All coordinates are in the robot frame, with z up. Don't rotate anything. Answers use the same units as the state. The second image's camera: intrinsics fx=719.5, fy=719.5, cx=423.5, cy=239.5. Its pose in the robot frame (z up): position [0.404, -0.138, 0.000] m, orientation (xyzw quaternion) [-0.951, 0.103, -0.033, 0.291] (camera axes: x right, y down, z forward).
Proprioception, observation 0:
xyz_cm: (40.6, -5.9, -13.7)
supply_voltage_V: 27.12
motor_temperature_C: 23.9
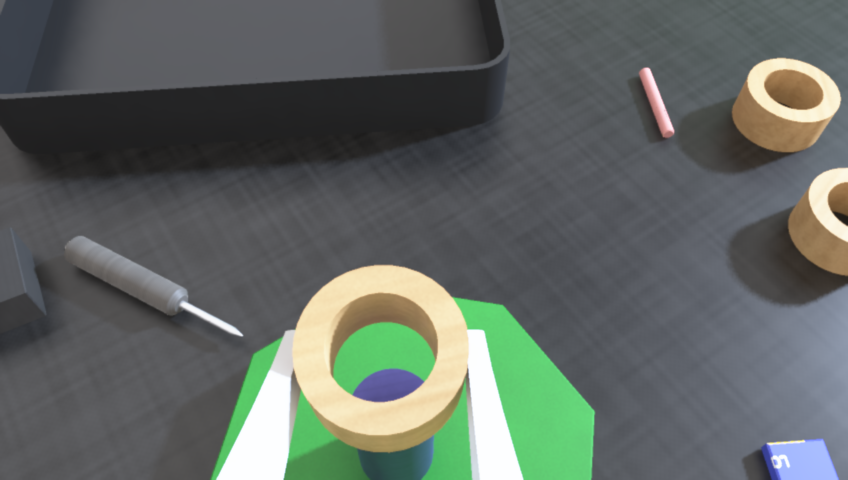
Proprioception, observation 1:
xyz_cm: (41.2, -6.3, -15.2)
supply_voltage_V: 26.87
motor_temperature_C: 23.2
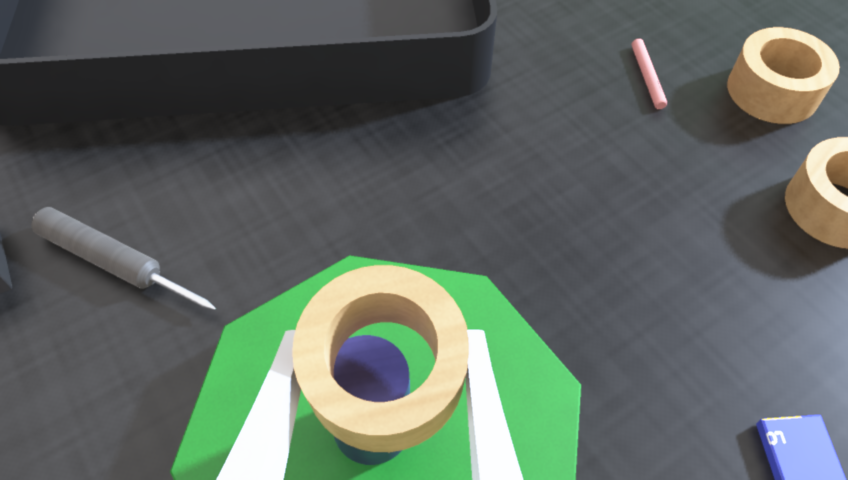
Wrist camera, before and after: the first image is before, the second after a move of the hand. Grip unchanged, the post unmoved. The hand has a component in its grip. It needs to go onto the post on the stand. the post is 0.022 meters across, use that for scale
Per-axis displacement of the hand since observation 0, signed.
(0.6, -0.4, -1.5)

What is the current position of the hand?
(41.2, -6.3, -15.2)

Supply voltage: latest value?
26.87 V
